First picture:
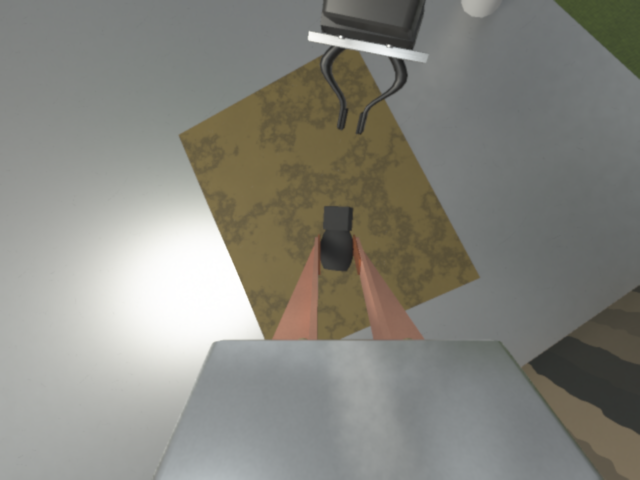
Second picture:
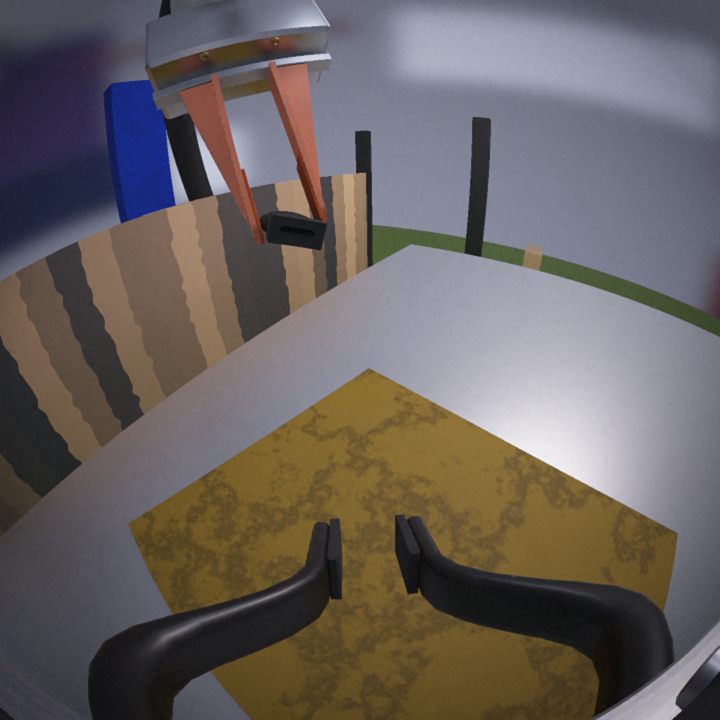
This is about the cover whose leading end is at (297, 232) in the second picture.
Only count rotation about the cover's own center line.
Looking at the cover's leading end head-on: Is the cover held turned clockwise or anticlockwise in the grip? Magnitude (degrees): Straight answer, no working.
Clockwise, 25°

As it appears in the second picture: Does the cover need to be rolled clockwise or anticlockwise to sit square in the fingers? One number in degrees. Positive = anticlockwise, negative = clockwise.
+25

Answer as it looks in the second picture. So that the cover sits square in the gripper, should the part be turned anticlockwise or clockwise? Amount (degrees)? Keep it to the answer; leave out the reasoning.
Anticlockwise, 25°

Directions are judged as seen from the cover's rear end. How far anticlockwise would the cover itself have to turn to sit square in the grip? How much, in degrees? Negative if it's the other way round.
-25
